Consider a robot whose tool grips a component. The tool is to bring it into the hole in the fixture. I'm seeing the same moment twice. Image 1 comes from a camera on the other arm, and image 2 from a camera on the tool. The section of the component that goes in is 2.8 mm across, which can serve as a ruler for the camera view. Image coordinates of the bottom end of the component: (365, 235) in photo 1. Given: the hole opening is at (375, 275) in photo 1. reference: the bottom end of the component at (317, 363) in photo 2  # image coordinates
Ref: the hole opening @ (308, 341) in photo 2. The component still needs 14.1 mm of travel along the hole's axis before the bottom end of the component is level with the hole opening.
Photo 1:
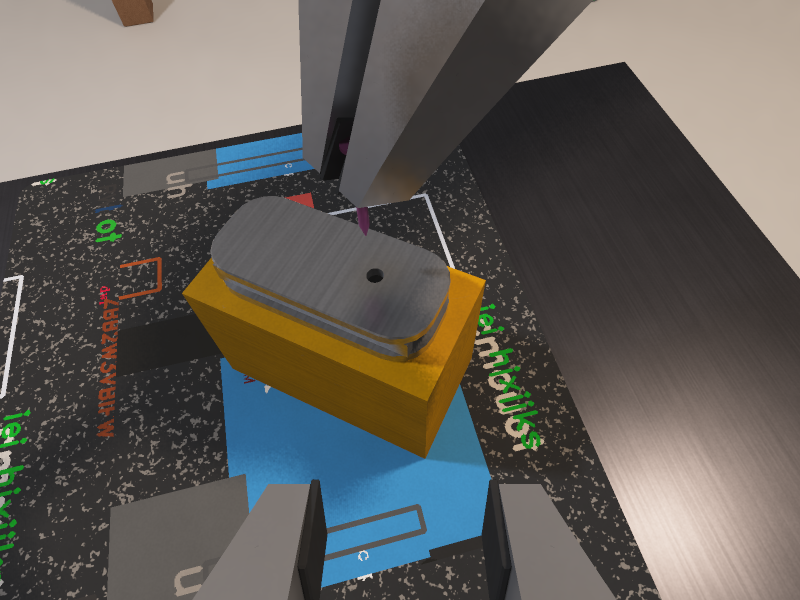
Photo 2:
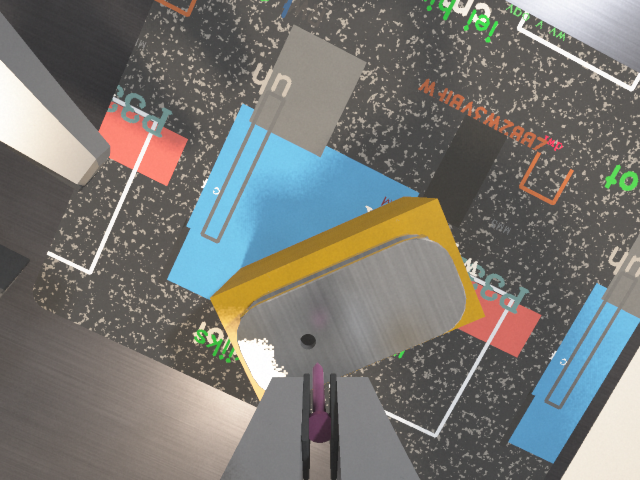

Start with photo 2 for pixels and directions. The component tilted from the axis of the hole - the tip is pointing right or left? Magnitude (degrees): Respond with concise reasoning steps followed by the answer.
Tip at (317, 363)
20 mm back along its center line: (318, 402)
If it were straight, that would be at (316, 401)
The difference has a component of 2.2 px right
At about 4.62 px/mm, that's 2.2 / 4.62 = 0.5 mm
Its back end leans asin(0.5 / 20) = 1° that way, so its tip points left
Answer: 1° left
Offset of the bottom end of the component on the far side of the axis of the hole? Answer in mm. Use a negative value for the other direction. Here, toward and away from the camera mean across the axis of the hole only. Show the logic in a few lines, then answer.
Photo 2: tip at (317, 363), hole at (308, 341)
Photo 1: tip at (365, 235), hole at (375, 275)
Let g be the gap along the axis, d the offset away from photo 2's camera, and s the offset to the right in photo 2
s ≈ 2.9 mm
In photo 2 it looks 5.3 mm out along the axis: 0.36 g + 0.93 d - 0.03 s = 5.3
In photo 1 it looks 10.4 mm out along the axis: 0.58 g + 0.41 d + 0.7 s = 10.4
Solving: g = 14.2 mm, d = 0.3 mm
Answer: 0.3
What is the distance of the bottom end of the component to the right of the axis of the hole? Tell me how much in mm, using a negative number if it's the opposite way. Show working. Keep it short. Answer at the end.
Tip at (317, 363), hole at (308, 341)
Gap along the axis ≈ 14.1 mm
Pushed straight in, it lands at (317, 343)
Its miss has a component of 9.8 px right
Scale that way ≈ 3.34 px/mm
Offset = 9.8 / 3.34 = 2.9 mm
Answer: 2.9
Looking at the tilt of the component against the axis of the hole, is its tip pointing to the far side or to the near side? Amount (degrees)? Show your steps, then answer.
If it were straight, the component would be seen about 24° from end-on
It's seen about 24° from end-on
Its back end leans 24 - 24 = 0°
Answer: 0°
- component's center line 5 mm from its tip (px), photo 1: (363, 222)
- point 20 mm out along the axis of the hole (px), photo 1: (369, 228)
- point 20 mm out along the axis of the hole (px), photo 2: (305, 370)
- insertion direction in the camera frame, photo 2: [0.00, -0.12, 0.99]
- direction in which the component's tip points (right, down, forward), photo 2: [-0.02, -0.13, 0.99]
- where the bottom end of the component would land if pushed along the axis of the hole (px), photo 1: (370, 267)
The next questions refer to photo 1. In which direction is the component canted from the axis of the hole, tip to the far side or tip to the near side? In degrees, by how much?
1° to the near side
